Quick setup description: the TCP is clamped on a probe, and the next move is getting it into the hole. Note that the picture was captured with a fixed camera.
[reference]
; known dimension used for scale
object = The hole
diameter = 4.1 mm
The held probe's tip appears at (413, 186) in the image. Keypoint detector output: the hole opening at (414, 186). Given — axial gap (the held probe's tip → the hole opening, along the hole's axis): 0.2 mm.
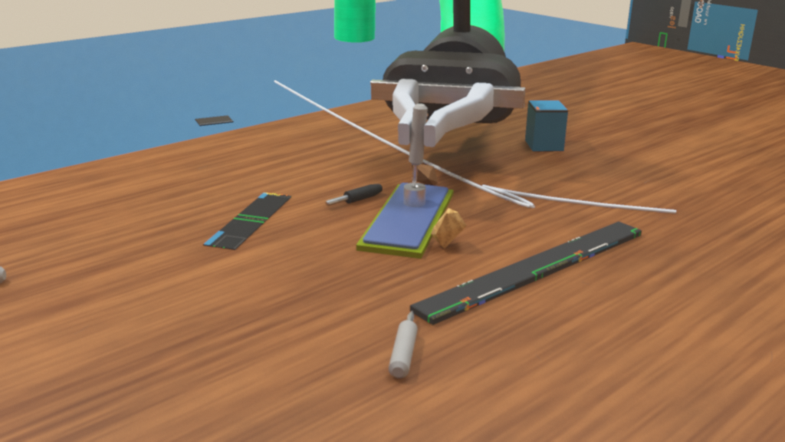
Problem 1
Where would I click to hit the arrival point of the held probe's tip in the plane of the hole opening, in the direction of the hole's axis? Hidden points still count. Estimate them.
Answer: (413, 186)
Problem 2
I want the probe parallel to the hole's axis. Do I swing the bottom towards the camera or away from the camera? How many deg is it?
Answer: 3 degrees away
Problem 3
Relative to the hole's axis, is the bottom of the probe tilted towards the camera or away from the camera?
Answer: towards
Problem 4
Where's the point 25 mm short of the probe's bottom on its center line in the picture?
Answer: (416, 150)
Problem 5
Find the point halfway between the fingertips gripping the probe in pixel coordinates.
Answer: (416, 135)
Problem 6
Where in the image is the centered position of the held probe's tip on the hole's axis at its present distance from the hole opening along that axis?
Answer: (414, 186)
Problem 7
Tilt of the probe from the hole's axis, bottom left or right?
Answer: left
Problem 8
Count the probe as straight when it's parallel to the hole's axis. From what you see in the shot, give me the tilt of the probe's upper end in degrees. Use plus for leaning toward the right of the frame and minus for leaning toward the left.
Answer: 3°
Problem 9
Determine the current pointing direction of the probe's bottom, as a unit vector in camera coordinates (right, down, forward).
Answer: [-0.07, 0.93, 0.35]
